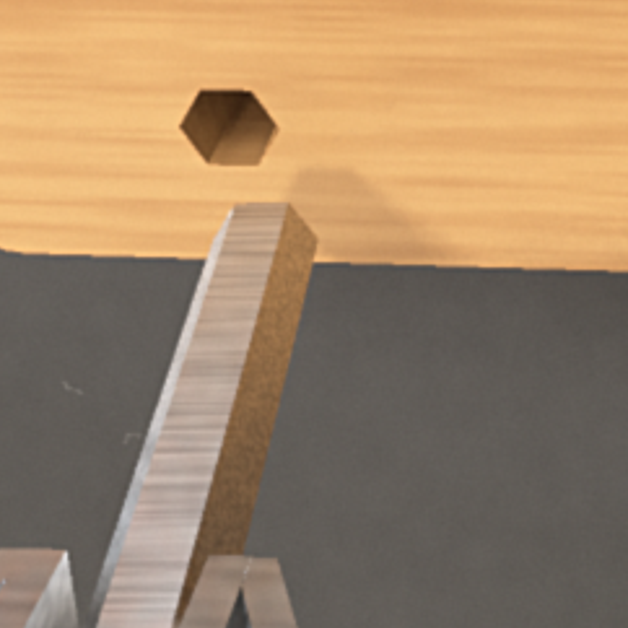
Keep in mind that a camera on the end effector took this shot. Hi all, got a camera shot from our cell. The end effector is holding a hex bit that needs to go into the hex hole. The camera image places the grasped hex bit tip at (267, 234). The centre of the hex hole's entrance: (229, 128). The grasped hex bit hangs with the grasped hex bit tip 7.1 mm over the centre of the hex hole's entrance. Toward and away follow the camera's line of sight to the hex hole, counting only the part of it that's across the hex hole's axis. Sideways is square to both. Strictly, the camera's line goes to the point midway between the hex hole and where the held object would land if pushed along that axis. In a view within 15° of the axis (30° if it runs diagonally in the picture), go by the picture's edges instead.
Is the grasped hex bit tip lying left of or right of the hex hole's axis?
right

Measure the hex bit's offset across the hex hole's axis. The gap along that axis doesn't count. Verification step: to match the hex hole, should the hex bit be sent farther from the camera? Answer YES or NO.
NO

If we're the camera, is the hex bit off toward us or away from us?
away from us

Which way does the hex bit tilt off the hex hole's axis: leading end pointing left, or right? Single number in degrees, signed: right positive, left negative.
-4

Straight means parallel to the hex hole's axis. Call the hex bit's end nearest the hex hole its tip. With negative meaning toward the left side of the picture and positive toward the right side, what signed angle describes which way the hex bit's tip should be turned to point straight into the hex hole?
+4°

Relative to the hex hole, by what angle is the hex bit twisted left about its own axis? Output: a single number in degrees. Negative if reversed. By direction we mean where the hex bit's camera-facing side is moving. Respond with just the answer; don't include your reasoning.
0

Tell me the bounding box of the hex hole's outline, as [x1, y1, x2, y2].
[181, 89, 277, 166]

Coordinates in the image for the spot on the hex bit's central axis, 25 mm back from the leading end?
(172, 564)

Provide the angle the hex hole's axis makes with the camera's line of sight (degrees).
39 degrees

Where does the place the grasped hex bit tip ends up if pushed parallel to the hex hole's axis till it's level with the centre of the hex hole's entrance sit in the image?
(291, 171)
